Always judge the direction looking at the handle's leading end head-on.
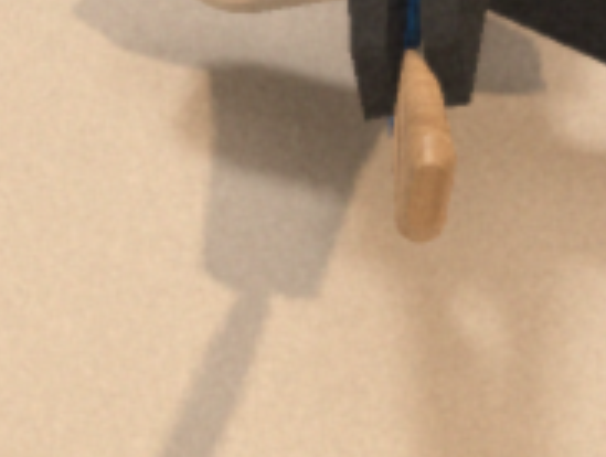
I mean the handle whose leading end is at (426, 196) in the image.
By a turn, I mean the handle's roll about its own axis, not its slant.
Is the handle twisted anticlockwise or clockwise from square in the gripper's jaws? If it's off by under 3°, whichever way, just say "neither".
Clockwise
